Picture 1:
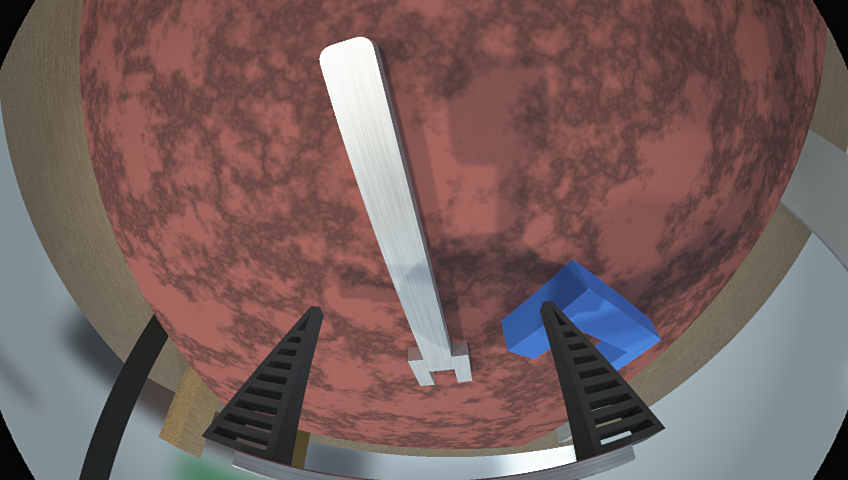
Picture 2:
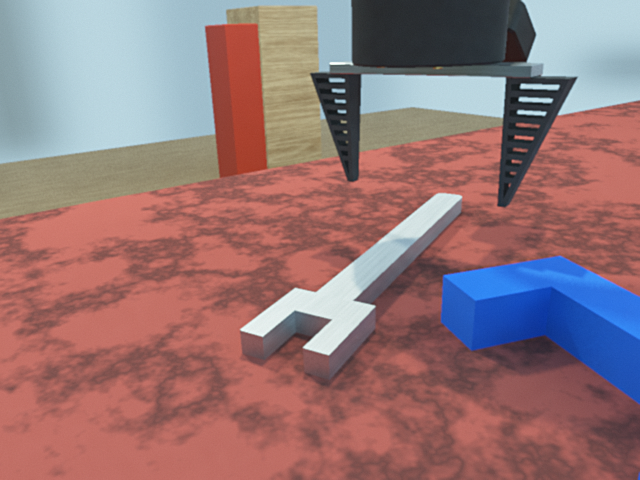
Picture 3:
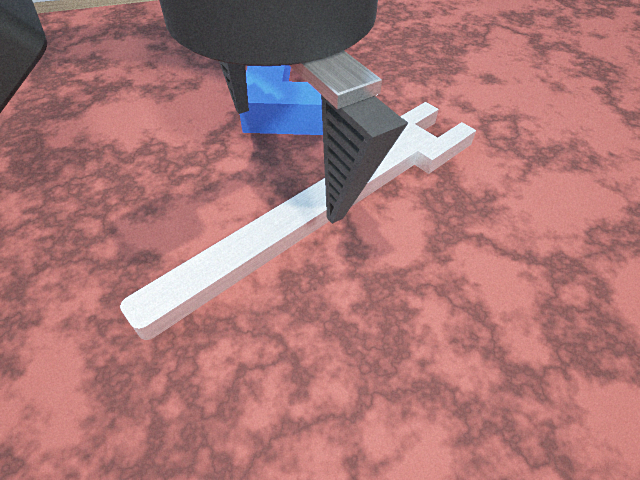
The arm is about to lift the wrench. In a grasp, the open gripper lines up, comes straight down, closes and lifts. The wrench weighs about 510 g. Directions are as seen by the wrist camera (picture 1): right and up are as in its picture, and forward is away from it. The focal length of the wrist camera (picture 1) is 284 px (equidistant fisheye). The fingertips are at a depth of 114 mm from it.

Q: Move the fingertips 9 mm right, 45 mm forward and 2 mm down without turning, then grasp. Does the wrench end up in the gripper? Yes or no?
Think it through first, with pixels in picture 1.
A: Open fingertips: (363, 297) and (526, 292)
Their height above the table: 8 mm
Way in: clear.
The fingers overlap it by 4 mm from their tips.
Width at the pads: 20 mm
Once gripped, the pads press on it about 5° from head-on.
Weight: about 510 g
Center of mass: (419, 295), 1 mm horizontally from the middle of where it's gripped
The pads can hold that.
Answer: Yes

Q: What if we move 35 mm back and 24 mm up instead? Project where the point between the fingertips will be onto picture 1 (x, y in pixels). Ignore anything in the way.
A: (435, 261)

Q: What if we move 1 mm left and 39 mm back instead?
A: (430, 346)
